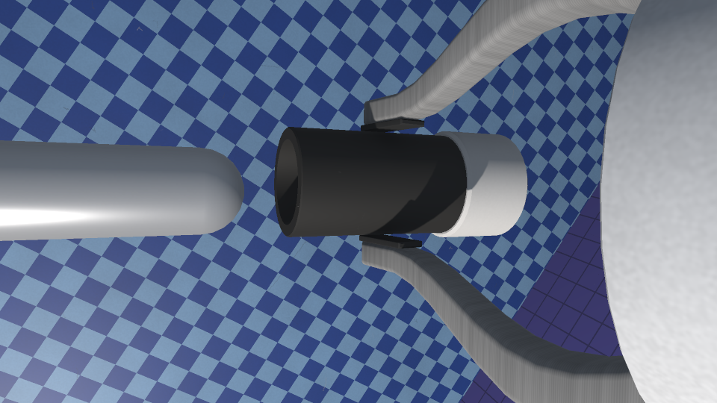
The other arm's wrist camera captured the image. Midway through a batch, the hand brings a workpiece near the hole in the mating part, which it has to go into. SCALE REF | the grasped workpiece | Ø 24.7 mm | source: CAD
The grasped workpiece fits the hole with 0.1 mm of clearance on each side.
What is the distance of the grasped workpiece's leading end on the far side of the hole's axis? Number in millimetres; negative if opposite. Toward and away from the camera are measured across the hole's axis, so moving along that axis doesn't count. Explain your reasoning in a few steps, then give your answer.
Tip at (242,191), hole at (286,182)
Gap along the axis ≈ 11.6 mm
Pushed straight in, it lands at (281,191)
Its miss has a component of 4.8 px away from the camera
Scale that way ≈ 0.83 px/mm
Offset = 4.8 / 0.83 = 5.8 mm
=> 5.8
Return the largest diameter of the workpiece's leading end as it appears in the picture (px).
17 px
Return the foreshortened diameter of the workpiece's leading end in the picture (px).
3 px
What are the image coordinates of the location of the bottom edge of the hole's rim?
(286,224)
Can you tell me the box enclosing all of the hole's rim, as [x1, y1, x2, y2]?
[276, 139, 297, 224]
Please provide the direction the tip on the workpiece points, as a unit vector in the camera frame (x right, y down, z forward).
[0.92, -0.01, 0.40]
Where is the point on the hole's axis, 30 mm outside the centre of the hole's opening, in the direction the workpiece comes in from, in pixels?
(176,180)
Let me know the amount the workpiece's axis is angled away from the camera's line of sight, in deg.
80°
